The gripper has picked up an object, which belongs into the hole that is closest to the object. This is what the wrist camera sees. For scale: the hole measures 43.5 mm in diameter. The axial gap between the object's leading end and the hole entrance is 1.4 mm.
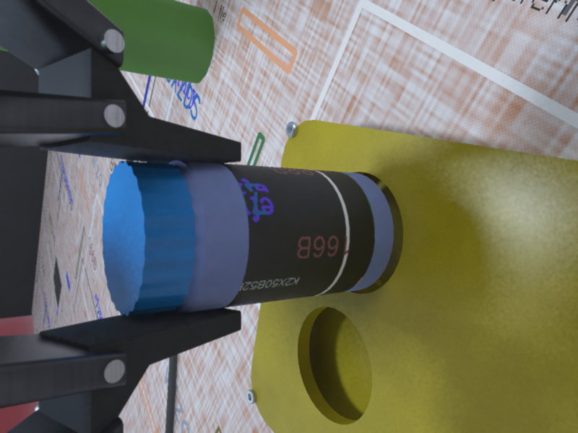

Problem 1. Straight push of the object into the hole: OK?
Yes. It's lined up and straight, so slide it straight in.
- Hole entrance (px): (355,232)
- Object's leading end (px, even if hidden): (353,231)
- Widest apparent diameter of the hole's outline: 122 px
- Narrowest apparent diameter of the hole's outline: 85 px
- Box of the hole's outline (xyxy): [318, 171, 402, 293]
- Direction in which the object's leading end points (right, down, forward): [0.82, 0.00, 0.58]
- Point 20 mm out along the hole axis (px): (311,234)
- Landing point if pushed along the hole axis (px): (355,231)
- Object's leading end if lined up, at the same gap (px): (353,232)
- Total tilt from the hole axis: 0°
